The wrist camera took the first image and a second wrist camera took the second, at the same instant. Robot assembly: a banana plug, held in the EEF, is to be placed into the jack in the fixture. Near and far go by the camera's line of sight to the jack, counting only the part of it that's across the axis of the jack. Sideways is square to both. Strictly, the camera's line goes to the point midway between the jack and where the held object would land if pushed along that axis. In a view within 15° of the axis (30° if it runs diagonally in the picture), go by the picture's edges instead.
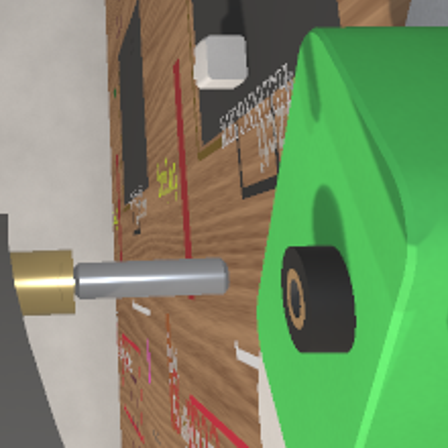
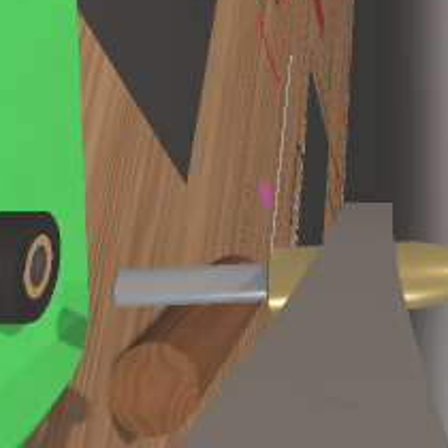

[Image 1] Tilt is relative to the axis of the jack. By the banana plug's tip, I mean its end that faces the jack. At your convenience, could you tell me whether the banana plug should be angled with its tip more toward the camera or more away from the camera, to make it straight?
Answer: Away
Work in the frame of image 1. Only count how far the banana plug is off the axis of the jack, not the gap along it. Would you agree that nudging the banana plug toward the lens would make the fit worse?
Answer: Yes
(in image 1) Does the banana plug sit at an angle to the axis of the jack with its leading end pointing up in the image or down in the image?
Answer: up
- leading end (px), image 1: [227, 275]
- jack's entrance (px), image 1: [295, 298]
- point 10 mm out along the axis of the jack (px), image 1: [210, 299]
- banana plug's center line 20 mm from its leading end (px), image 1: [56, 281]
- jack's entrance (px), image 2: [38, 266]
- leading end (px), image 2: [115, 288]
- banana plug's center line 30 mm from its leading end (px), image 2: [380, 276]
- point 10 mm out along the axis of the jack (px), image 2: [127, 265]
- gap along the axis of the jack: 8.2 mm
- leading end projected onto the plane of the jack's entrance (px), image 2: [42, 289]
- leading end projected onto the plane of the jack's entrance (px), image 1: [297, 274]
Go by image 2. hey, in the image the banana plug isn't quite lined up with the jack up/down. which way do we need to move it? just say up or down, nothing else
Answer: up
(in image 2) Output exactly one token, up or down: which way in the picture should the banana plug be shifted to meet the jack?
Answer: up
